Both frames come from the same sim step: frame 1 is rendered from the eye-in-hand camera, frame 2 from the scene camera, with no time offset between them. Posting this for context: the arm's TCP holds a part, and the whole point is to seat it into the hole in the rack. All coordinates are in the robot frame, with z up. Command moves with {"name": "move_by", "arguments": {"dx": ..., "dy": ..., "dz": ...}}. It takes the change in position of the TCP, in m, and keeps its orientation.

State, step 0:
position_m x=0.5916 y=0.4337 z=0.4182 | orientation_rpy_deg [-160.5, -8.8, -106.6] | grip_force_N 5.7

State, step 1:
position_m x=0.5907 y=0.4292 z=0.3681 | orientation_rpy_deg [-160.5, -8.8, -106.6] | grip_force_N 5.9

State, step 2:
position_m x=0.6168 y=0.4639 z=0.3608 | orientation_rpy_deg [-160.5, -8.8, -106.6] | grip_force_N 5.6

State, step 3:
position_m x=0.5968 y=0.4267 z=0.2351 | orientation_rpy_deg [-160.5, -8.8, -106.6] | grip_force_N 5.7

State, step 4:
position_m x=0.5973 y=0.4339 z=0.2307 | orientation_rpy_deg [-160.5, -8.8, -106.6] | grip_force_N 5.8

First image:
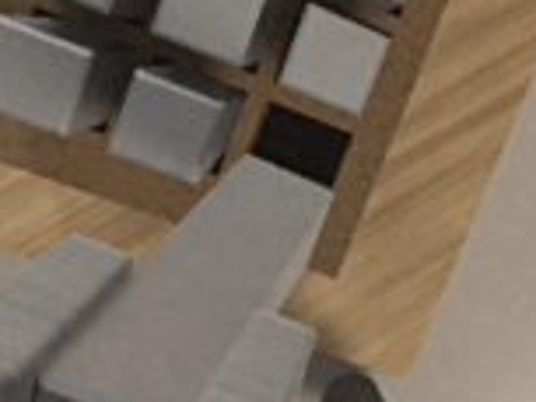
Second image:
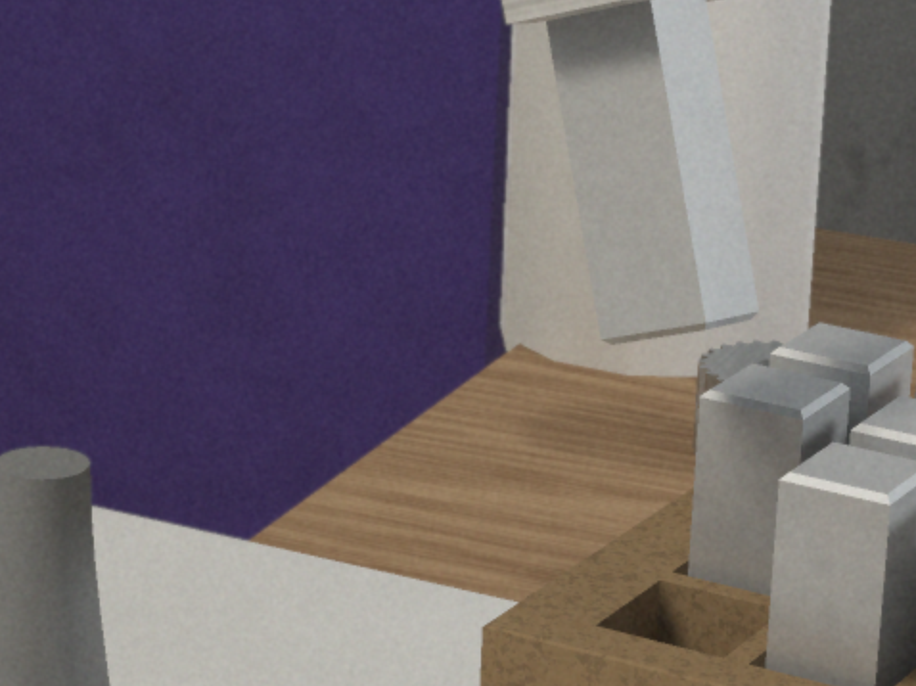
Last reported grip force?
5.8 N

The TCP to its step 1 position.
{"name": "move_by", "arguments": {"dx": -0.0066, "dy": -0.0047, "dz": 0.1374}}

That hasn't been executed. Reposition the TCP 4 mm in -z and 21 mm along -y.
{"name": "move_by", "arguments": {"dx": 0.0000, "dy": -0.0210, "dz": -0.0040}}
